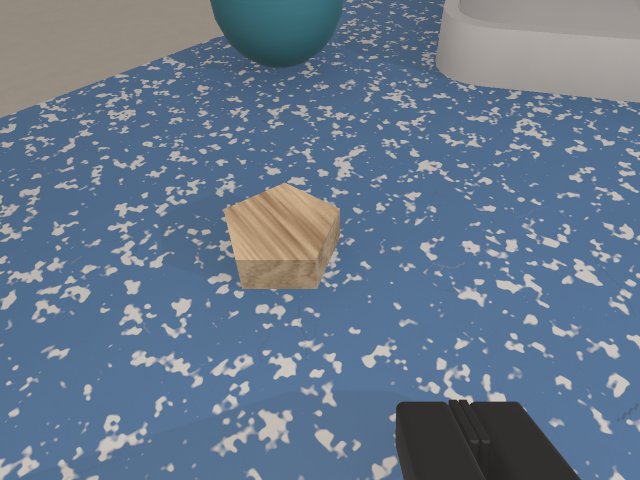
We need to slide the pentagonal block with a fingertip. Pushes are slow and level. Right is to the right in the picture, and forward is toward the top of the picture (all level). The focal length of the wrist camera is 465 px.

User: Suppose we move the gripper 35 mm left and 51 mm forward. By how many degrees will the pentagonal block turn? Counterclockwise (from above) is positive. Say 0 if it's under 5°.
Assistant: 0
